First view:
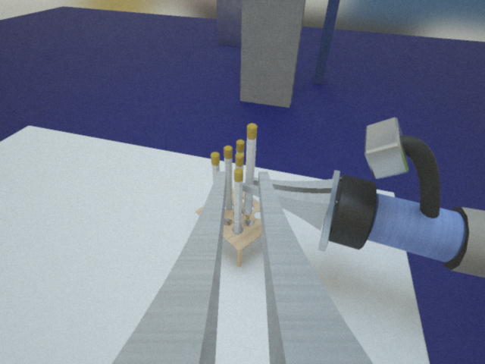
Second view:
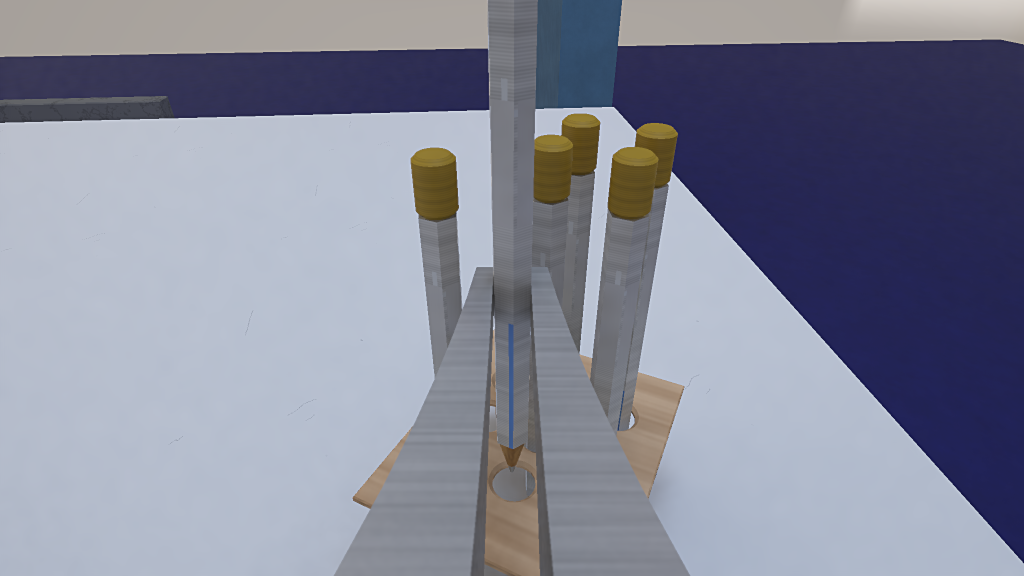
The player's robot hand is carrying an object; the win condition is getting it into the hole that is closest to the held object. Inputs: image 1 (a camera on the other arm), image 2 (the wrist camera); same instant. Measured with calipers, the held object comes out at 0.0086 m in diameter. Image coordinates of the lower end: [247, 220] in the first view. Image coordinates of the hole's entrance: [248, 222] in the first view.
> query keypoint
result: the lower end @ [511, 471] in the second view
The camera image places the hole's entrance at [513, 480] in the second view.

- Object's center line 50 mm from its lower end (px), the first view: [249, 188]
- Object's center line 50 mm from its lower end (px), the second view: [511, 317]
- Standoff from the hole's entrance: 2.3 mm
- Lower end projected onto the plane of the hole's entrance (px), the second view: [511, 477]

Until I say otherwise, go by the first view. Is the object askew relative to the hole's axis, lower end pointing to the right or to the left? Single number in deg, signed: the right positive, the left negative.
0
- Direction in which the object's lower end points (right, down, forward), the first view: [-0.02, 0.76, 0.65]
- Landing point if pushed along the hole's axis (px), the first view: [247, 222]
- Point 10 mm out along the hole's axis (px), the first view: [248, 216]
